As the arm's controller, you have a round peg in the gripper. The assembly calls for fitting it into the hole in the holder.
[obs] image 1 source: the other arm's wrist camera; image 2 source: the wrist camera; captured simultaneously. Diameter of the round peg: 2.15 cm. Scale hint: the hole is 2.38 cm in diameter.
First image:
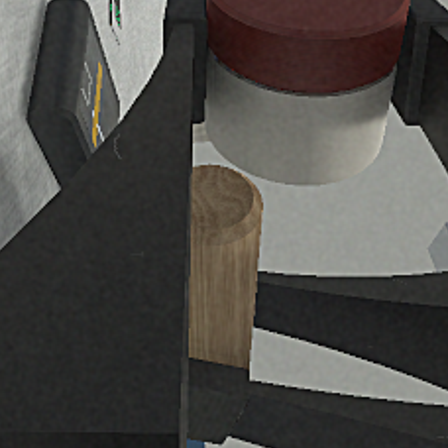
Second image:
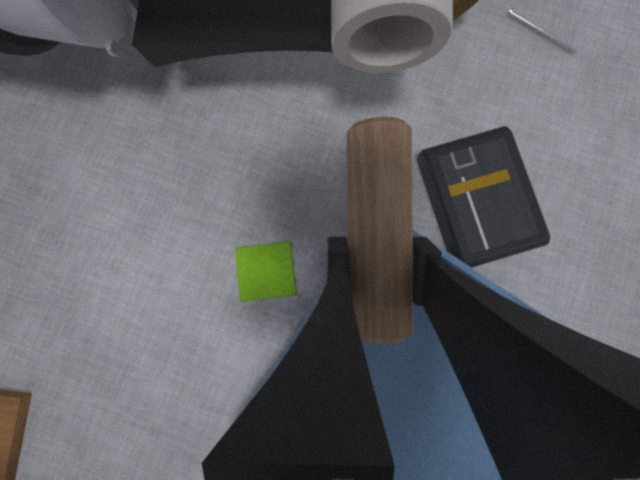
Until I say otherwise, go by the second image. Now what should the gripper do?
Shift the round peg 3 mm right and 15 mm toward the camera. Then push it straight in.
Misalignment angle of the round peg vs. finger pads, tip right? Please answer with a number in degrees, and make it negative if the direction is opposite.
-1
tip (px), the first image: x=210, y=195
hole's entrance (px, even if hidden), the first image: x=291, y=122
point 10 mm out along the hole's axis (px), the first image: x=287, y=162
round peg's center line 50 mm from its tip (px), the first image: x=206, y=345
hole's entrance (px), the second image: x=389, y=44
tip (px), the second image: x=378, y=126
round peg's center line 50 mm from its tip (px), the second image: x=379, y=275
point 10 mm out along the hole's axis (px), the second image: x=389, y=79
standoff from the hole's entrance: 18 mm
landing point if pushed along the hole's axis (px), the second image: x=378, y=71
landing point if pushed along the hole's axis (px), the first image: x=212, y=124
